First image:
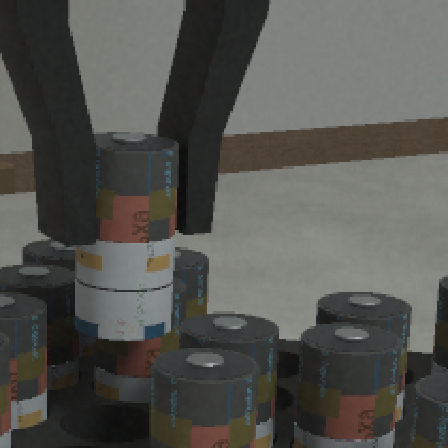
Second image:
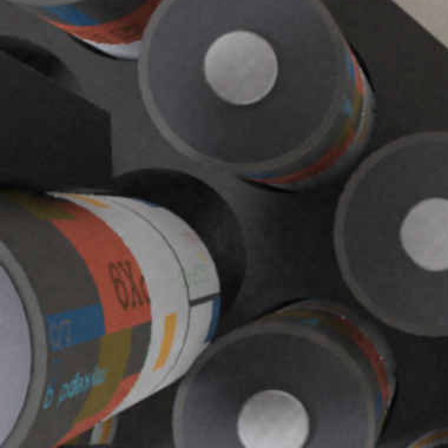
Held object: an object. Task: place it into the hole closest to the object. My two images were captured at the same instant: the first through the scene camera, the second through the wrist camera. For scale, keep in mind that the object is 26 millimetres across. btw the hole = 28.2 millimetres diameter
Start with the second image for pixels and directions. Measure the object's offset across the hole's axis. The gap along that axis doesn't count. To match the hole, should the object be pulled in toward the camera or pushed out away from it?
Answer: Pushed out

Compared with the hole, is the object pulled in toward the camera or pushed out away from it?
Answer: Pulled in

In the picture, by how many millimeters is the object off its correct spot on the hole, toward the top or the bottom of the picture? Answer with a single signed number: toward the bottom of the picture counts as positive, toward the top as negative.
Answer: +5.0 mm

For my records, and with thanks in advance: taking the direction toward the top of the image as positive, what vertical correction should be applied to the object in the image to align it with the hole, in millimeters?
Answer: +5.0 mm
